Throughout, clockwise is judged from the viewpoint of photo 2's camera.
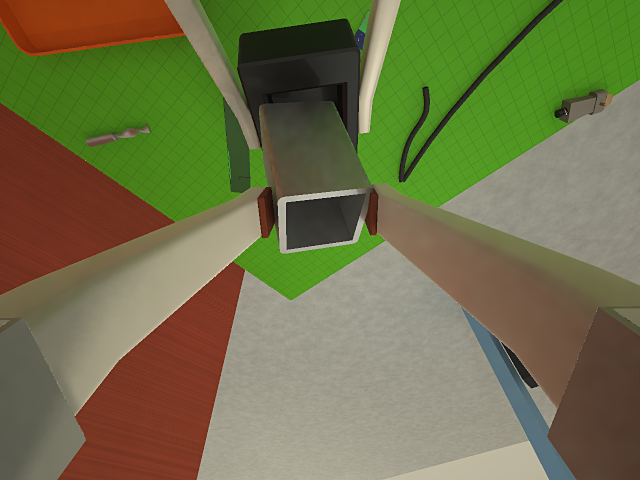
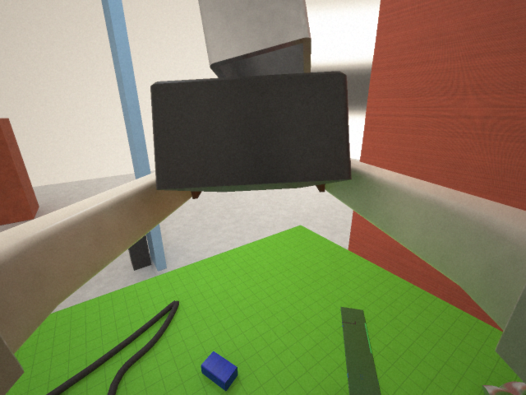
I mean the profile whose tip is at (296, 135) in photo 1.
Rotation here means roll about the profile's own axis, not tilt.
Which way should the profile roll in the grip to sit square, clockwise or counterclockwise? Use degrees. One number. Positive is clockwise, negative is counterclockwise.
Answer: 7
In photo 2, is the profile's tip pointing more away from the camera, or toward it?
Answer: Toward
